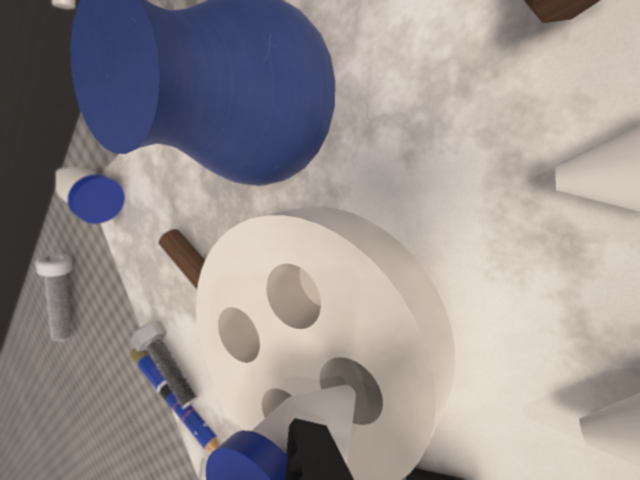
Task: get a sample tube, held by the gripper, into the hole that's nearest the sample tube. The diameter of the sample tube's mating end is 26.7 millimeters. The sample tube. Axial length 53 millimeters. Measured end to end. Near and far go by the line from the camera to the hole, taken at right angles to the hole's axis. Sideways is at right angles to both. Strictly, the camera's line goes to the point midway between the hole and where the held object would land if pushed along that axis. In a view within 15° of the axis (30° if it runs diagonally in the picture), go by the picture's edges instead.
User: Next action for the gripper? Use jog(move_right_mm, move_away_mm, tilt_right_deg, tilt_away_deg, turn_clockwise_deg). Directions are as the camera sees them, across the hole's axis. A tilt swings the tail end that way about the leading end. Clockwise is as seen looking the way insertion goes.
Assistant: jog(0.0, -0.1, 0, 0, 0)
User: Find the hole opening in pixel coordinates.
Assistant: [349, 391]
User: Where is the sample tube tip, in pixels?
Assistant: [348, 392]
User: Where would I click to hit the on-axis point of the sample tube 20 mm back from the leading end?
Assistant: [318, 426]
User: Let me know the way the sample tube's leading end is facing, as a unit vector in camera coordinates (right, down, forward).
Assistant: [0.55, -0.20, 0.81]
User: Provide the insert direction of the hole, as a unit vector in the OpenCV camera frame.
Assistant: [0.55, -0.20, 0.81]
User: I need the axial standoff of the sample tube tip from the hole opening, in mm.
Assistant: 1.2 mm
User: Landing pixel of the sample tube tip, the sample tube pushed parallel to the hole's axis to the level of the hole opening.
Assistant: [349, 391]
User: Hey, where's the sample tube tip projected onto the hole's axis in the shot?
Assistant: [348, 392]
